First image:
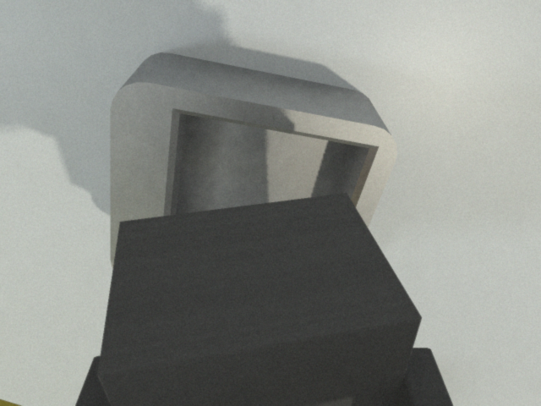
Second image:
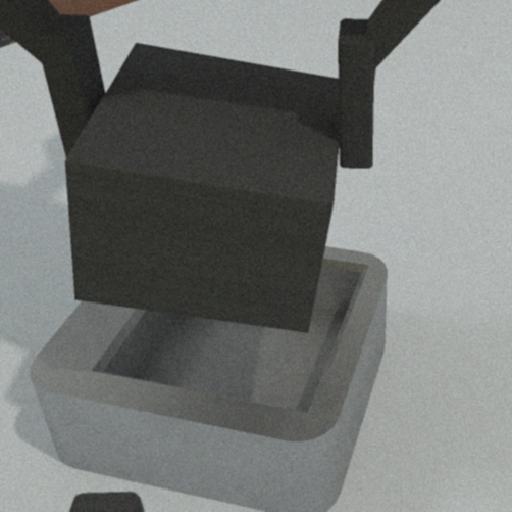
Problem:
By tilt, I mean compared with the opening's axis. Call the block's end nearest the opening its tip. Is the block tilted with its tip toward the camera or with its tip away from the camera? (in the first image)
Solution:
It's tilted 2° with its tip toward the camera.
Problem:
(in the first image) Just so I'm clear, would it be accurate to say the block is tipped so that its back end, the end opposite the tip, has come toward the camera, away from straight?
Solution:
No
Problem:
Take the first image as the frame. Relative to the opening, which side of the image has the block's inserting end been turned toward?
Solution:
Left
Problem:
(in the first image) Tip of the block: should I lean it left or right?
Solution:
Right.
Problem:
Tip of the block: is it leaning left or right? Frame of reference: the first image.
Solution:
Left.
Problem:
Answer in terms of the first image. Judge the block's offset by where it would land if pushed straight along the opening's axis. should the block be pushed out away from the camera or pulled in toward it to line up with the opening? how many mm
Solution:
pulled in toward the camera, 4.6 mm
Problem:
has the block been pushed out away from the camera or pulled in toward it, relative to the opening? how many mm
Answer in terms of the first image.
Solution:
pushed out away from the camera, 4.6 mm
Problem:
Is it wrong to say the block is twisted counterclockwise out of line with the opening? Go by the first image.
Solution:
No
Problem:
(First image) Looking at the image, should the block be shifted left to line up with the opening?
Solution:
No
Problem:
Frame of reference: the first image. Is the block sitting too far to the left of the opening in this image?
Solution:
Yes
